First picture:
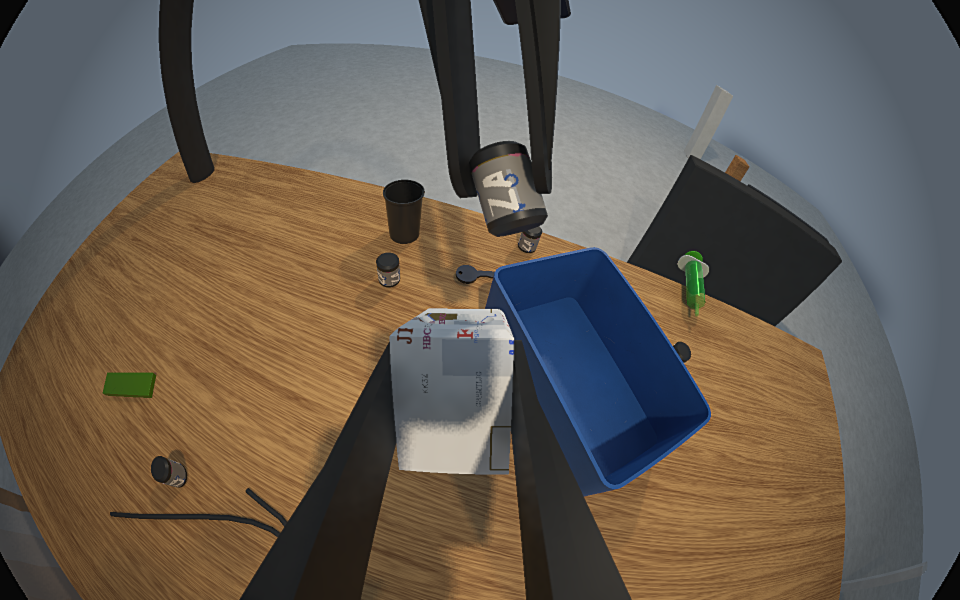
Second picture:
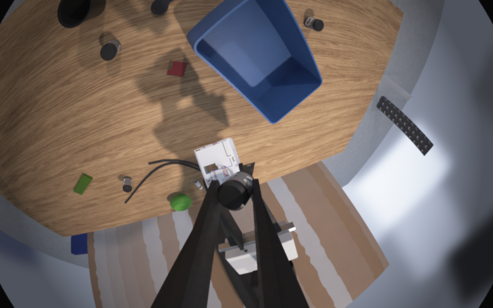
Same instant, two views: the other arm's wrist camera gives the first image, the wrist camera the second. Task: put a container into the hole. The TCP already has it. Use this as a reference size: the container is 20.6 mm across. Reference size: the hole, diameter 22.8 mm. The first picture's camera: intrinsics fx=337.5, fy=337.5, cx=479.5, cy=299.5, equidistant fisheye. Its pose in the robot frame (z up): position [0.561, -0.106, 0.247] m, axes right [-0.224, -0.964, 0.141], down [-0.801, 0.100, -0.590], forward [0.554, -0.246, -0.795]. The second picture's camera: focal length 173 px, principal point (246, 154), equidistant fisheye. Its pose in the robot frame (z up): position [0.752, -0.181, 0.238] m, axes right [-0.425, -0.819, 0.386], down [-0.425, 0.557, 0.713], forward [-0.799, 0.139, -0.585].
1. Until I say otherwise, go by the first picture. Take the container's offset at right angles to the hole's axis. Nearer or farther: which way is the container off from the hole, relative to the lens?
Nearer
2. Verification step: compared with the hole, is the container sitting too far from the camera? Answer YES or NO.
NO
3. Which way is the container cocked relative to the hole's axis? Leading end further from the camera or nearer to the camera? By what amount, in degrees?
Nearer, 1°
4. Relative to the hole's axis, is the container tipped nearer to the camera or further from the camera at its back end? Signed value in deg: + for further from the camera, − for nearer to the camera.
1
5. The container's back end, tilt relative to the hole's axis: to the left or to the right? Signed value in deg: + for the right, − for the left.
-16
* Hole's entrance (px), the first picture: (455, 318)
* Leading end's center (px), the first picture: (519, 229)
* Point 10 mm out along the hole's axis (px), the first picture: (455, 290)
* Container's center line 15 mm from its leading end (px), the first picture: (507, 187)
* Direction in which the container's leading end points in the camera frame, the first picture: [0.27, 0.96, 0.05]
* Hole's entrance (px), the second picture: (221, 177)
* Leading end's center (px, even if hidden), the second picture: (243, 183)
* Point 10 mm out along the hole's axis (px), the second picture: (219, 179)
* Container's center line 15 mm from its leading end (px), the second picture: (237, 190)
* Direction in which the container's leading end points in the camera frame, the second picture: [0.26, -0.16, 0.95]
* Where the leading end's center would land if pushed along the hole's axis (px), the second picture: (243, 174)
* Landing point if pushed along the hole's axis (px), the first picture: (518, 321)
